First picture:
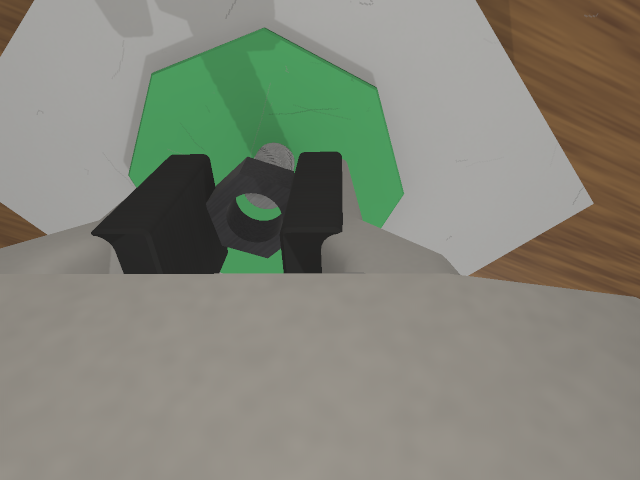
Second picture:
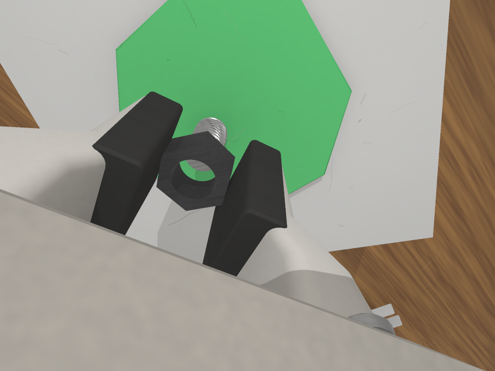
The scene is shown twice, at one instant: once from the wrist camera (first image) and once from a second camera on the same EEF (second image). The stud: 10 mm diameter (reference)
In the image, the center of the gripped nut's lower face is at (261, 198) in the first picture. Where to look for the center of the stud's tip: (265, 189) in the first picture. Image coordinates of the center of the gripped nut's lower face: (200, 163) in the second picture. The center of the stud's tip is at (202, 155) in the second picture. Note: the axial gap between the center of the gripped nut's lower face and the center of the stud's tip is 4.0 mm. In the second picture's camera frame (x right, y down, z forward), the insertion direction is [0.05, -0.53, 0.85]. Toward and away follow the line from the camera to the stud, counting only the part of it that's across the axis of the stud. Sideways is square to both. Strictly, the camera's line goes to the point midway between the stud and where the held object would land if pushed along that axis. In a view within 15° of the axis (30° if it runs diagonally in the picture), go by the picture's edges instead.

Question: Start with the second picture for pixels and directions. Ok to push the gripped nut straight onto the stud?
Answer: Yes. It's lined up and straight, so push it straight on.
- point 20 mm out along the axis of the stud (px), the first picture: (247, 240)
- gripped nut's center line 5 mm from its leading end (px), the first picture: (257, 209)
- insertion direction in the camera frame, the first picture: [0.03, -0.54, 0.84]
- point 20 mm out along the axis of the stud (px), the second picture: (185, 197)
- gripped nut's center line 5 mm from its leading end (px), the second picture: (196, 172)
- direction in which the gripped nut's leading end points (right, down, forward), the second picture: [0.06, -0.53, 0.85]
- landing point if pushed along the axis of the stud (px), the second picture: (202, 156)
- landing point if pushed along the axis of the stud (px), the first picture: (264, 189)
